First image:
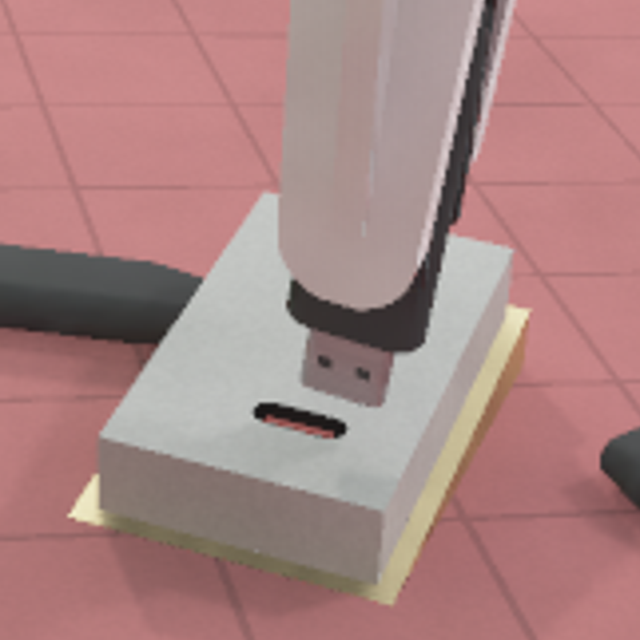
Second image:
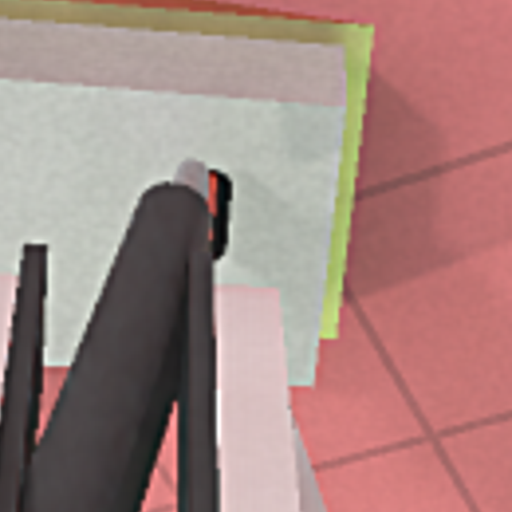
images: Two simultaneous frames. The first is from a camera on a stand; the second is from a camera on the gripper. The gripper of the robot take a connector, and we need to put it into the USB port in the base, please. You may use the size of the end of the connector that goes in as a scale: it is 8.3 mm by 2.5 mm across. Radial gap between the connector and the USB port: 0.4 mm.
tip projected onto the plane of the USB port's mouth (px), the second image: (193, 179)
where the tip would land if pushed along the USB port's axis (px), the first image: (339, 420)
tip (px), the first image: (341, 392)
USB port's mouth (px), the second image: (208, 216)
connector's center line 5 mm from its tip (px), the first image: (350, 346)
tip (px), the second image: (191, 205)
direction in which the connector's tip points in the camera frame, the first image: [-0.15, 0.90, 0.41]
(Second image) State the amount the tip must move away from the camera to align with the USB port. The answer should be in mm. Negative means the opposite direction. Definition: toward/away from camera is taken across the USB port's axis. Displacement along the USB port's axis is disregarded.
3.4
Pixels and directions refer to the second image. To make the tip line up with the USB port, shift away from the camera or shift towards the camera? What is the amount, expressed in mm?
away, 3.4 mm
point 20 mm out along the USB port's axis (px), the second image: (193, 393)
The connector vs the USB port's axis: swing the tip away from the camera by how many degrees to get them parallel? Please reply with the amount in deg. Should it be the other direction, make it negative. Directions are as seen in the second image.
-4
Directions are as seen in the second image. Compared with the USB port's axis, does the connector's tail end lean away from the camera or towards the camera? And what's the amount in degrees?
towards, 4 degrees
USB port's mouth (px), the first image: (299, 420)
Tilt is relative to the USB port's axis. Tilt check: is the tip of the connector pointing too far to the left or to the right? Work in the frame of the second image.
right
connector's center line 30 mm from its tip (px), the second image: (97, 461)
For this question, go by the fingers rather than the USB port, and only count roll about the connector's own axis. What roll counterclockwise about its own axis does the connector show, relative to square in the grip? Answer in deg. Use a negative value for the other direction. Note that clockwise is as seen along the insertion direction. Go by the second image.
0
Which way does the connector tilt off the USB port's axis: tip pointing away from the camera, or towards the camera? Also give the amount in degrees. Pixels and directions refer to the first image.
towards, 7 degrees
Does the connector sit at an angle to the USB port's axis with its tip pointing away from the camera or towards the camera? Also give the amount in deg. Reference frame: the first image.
towards, 7 degrees
